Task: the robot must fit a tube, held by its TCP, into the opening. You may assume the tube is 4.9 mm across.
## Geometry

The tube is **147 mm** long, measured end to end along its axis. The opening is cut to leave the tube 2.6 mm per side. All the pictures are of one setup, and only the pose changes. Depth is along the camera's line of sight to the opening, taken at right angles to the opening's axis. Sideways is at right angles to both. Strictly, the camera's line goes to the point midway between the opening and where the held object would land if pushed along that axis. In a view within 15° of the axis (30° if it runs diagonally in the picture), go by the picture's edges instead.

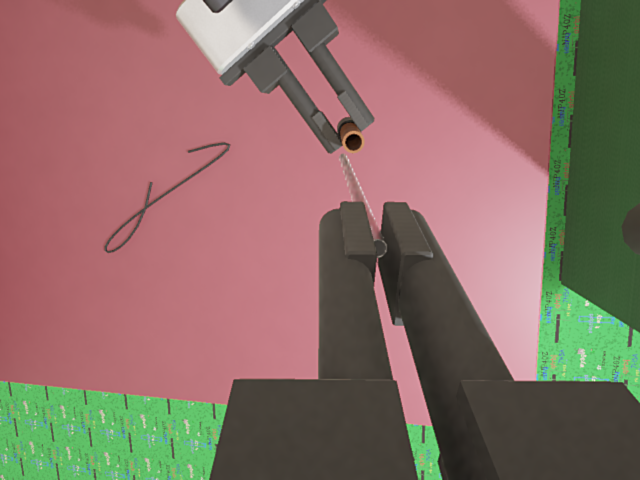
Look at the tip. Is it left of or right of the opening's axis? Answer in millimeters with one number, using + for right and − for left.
-6

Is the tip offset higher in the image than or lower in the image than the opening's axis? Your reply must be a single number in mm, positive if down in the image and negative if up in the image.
9

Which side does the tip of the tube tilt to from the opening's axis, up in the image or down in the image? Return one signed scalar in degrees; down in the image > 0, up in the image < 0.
5.3

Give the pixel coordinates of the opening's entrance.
(353, 142)

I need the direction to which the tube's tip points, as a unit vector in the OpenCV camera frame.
[0.00, -0.36, 0.93]

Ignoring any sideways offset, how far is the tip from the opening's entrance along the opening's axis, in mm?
Unclear when looking along the axis: about 0 to 16 mm. A look from the side would help.

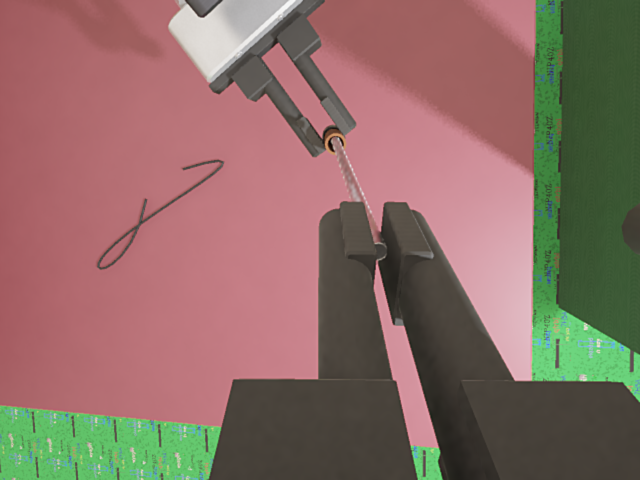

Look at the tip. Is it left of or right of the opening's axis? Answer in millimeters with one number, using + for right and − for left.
-1

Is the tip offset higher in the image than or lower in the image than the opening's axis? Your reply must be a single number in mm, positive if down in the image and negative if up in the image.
-3

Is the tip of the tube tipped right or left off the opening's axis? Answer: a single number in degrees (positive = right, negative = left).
-1.6

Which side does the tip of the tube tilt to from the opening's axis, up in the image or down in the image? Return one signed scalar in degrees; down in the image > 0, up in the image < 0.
-3.5

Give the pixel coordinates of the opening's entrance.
(335, 144)

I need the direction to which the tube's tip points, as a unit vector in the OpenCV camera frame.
[-0.03, -0.42, 0.91]

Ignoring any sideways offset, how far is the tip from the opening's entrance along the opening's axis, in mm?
Unclear when looking along the axis: about 0 to 25 mm. A look from the side would help.

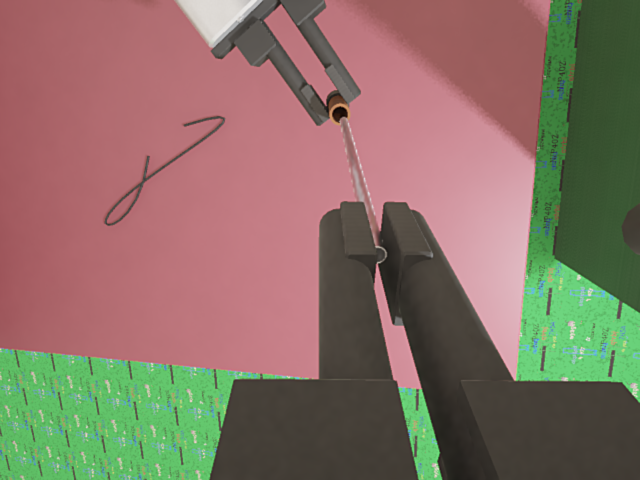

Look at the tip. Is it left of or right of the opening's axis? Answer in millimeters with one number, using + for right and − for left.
1

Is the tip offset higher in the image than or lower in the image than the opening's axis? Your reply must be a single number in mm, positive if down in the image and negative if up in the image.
0

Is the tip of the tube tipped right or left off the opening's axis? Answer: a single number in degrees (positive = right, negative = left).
0.1

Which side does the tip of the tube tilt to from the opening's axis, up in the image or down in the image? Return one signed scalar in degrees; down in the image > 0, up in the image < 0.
-0.2

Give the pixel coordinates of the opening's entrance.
(340, 114)

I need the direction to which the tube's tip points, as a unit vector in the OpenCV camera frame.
[0.00, -0.50, 0.87]

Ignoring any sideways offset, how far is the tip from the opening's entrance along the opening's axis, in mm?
Unclear when looking along the axis: about 9 to 35 mm. A look from the side would help.

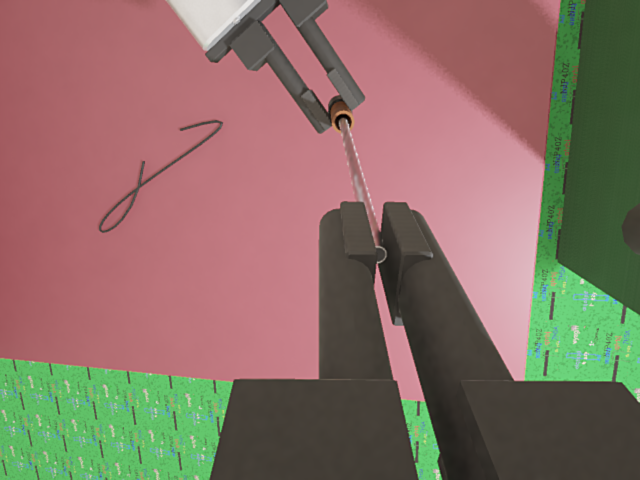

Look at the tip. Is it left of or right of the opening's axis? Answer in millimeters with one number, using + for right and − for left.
0

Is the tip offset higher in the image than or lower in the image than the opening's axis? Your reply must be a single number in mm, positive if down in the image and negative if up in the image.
0

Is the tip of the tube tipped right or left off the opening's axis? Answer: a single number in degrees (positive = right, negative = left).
0.0

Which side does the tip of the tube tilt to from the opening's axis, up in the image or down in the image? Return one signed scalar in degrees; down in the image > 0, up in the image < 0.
0.0

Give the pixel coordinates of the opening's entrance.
(343, 122)

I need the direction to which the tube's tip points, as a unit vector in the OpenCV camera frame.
[0.00, -0.49, 0.87]

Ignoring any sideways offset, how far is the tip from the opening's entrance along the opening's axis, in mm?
Unclear when looking along the axis: about 0 to 16 mm. A look from the side would help.

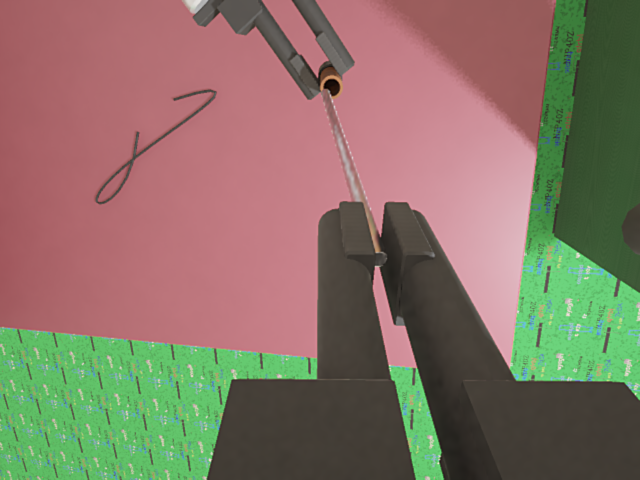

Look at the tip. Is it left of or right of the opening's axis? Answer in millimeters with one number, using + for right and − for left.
-4

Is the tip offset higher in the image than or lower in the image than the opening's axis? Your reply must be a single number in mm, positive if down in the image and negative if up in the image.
1

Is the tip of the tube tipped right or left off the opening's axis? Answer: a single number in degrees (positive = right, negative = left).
-4.3

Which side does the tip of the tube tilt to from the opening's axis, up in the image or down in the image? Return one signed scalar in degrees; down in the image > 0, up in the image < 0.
-3.3

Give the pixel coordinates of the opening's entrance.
(331, 87)

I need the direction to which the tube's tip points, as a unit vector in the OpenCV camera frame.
[-0.08, -0.59, 0.80]

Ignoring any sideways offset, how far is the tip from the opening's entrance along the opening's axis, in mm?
Unclear when looking along the axis: about 3 to 28 mm. A look from the side would help.

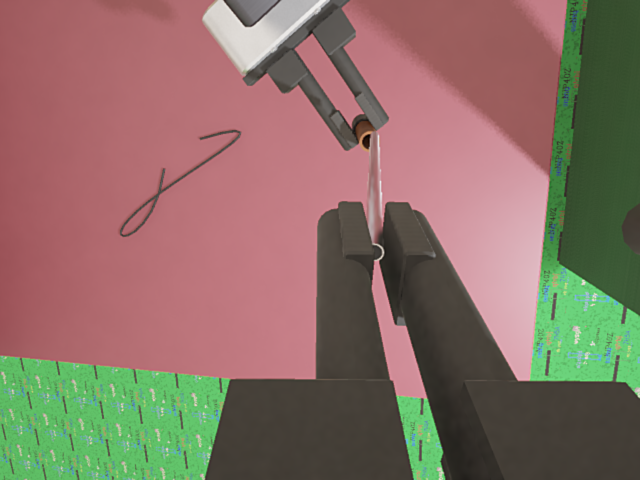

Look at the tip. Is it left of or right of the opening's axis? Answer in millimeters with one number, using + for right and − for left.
4

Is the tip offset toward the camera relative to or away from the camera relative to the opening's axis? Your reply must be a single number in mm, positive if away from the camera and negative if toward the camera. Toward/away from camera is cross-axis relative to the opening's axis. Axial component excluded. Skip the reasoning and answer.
-7

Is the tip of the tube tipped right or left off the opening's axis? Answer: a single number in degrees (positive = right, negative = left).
5.2

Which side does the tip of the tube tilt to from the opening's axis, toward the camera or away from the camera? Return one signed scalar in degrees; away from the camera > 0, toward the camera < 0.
6.4

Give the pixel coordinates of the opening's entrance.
(369, 141)

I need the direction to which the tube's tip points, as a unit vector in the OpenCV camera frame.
[0.13, -0.44, 0.89]

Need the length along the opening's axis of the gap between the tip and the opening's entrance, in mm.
17

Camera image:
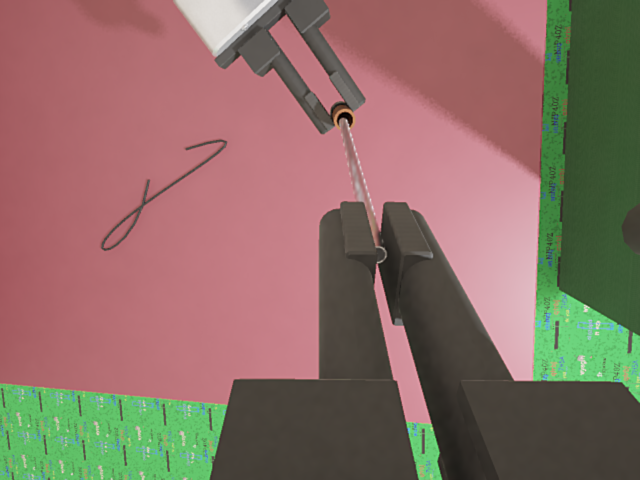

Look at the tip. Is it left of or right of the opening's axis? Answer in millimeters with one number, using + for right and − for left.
-2

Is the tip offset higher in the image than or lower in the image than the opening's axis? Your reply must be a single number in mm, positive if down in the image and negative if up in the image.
0

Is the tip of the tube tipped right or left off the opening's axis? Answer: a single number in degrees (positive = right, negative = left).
0.1

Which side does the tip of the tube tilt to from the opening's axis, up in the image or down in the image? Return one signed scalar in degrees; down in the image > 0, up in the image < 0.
-5.6

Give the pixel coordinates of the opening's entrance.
(344, 120)

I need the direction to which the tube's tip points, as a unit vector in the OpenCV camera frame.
[0.00, -0.49, 0.87]

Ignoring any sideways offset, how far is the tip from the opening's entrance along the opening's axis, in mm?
Unclear when looking along the axis: about 2 to 27 mm. A look from the side would help.

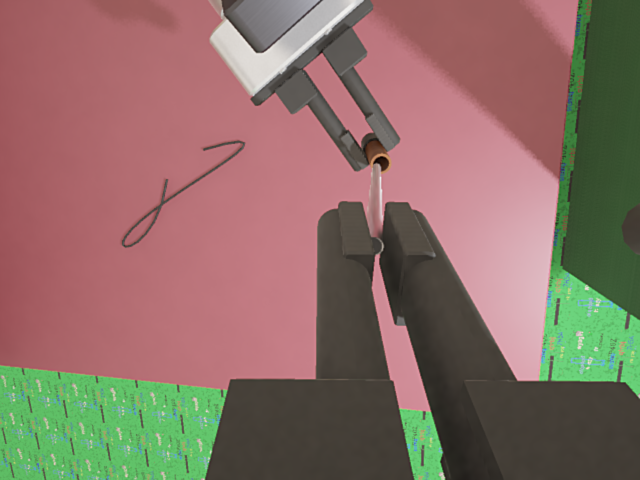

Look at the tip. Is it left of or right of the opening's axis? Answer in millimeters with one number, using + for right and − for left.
-3

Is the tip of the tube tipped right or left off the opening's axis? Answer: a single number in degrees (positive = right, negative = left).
2.7

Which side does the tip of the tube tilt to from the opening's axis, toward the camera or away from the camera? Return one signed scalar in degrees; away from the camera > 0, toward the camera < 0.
13.8

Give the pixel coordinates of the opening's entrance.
(381, 164)

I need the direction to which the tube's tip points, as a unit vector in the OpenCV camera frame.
[0.15, -0.31, 0.94]

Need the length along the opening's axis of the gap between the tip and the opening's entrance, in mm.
6
